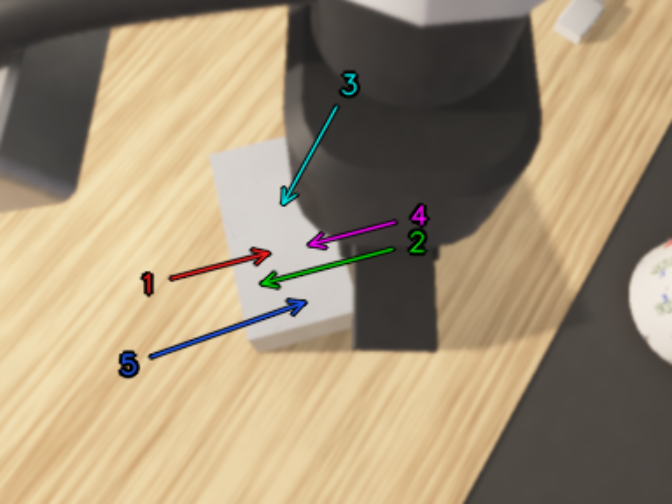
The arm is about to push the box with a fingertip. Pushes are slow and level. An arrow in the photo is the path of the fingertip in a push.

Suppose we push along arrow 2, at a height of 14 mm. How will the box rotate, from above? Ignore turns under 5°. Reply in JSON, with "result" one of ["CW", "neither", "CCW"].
{"result": "CW"}

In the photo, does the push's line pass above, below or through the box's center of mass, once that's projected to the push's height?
Below it

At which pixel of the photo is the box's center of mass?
(283, 242)

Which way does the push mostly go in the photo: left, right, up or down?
left

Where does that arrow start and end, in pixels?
From (392, 249) to (262, 283)
